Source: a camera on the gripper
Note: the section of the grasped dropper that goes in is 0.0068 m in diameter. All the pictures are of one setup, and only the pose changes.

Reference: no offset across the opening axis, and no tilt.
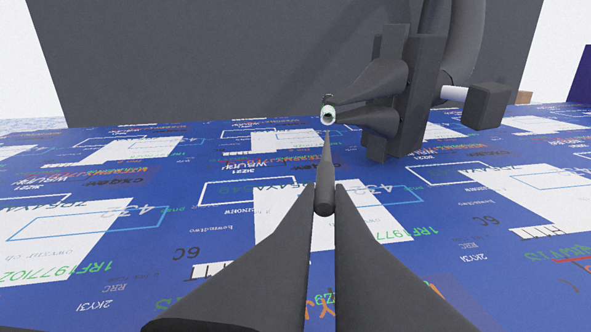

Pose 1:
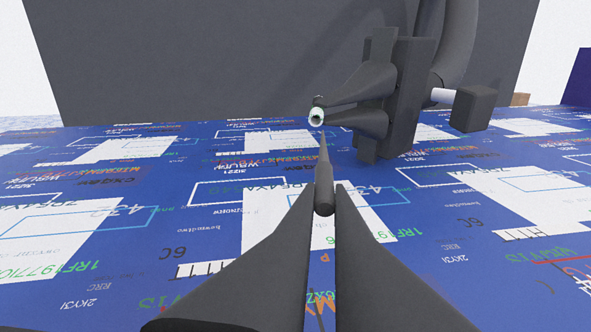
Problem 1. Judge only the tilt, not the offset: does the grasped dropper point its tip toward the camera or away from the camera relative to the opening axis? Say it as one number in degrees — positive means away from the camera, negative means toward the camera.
0
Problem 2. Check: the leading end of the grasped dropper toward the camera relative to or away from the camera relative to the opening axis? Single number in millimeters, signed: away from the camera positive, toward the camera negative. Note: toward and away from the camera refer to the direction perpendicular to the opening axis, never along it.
-2.1
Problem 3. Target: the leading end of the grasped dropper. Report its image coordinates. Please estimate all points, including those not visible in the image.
(322, 130)
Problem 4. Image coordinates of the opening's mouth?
(315, 120)
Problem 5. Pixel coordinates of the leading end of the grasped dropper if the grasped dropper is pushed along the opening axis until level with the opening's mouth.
(323, 118)

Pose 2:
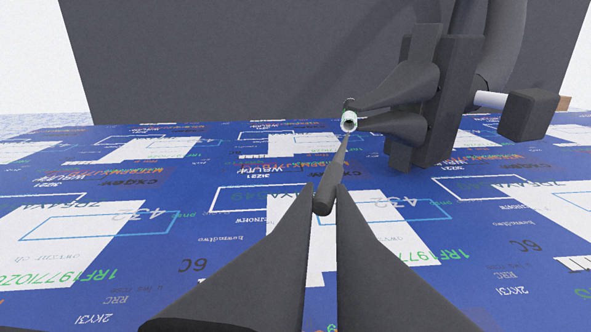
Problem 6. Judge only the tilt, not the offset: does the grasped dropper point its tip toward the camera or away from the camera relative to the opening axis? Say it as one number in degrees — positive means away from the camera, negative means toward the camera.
0
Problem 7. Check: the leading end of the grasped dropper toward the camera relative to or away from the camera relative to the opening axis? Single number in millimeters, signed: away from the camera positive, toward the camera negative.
0.6
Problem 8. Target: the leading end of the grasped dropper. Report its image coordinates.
(348, 132)
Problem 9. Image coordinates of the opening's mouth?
(348, 125)
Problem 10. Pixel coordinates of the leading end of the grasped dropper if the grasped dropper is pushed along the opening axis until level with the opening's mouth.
(348, 126)

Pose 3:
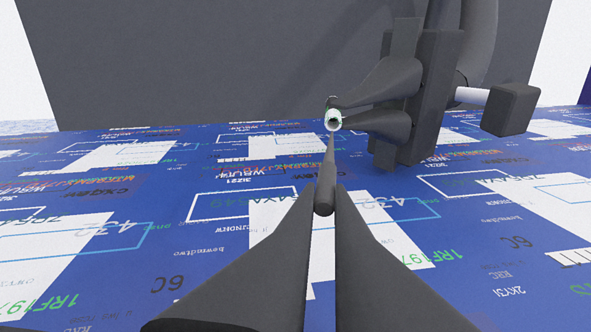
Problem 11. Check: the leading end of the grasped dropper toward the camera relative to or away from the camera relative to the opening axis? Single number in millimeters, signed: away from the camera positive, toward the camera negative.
5.3
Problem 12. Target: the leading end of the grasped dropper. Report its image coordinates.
(332, 131)
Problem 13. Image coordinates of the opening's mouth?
(333, 123)
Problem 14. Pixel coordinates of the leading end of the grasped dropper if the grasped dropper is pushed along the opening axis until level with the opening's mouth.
(332, 131)
